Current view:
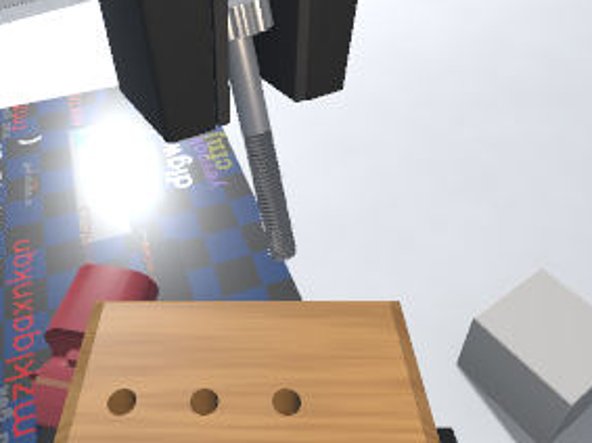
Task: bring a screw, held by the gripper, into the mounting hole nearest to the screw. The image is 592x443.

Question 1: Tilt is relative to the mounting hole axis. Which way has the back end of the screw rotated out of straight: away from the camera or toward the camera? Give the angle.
Away from the camera, 11°
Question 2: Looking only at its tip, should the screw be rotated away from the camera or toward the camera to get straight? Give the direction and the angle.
Away from the camera, 11°
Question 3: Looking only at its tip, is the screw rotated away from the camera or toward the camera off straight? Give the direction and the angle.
Toward the camera, 11°
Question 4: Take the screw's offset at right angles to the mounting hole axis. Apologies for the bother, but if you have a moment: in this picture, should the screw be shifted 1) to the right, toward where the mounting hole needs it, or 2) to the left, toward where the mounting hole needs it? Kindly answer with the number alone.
1
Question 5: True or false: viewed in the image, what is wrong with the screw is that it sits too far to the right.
False
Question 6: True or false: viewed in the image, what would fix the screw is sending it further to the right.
True
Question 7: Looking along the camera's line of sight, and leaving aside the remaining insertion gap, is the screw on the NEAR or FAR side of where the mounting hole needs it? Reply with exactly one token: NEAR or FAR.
FAR
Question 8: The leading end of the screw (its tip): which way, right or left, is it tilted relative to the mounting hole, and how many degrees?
Right, 13°
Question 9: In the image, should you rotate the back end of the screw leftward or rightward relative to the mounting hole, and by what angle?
Rightward, 13°
